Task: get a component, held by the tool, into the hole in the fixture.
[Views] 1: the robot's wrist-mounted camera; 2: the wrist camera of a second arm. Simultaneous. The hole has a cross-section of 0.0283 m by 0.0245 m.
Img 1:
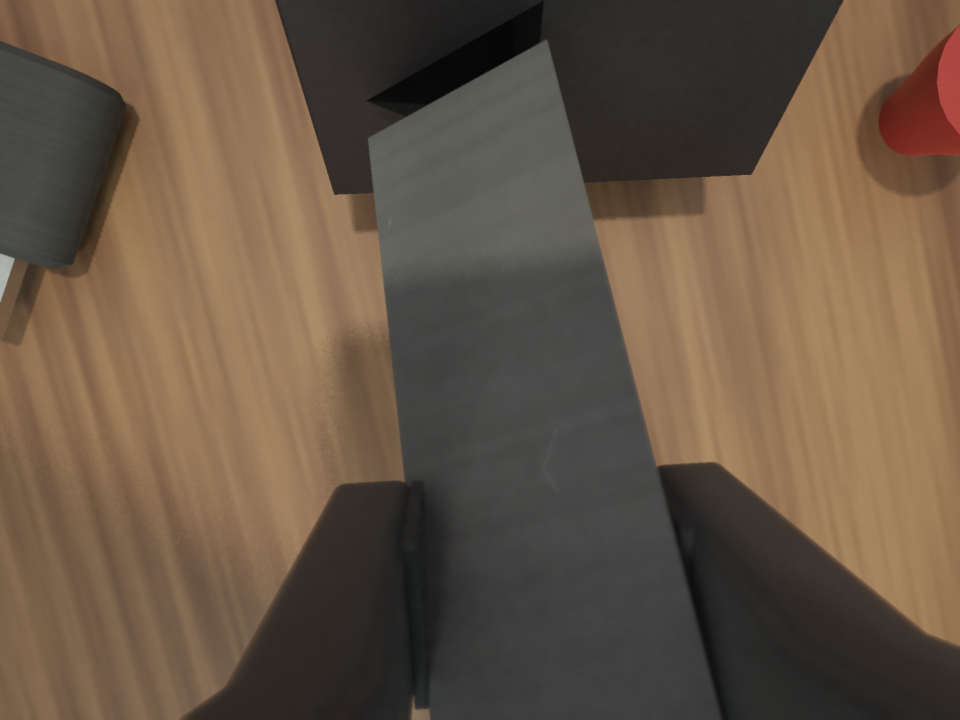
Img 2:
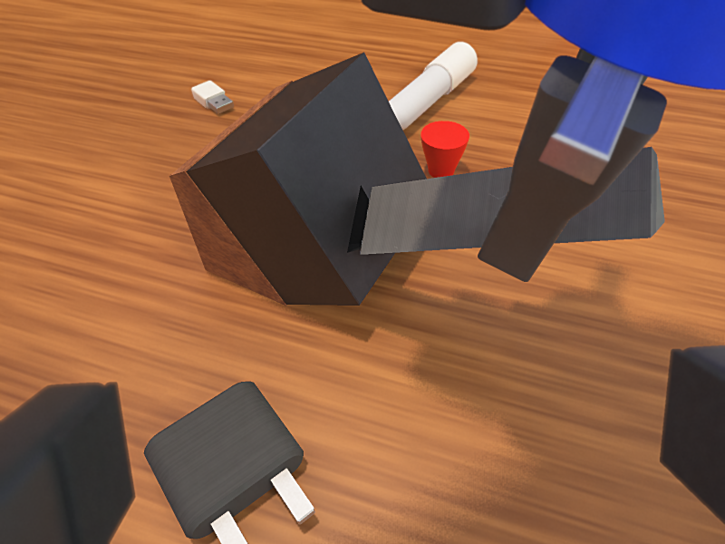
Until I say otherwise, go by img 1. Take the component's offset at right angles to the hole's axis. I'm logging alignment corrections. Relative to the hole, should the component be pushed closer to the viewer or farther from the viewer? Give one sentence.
It should be pushed closer to the viewer.

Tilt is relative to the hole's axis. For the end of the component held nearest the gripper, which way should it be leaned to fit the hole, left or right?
left

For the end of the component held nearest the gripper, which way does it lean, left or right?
right

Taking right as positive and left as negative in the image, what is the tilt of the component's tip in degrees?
-5°

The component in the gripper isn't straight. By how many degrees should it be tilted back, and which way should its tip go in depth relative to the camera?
5°, tip away from the camera

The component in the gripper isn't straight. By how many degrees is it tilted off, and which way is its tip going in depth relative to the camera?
5°, tip toward the camera

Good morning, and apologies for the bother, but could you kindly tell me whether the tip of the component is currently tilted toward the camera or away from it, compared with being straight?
Toward
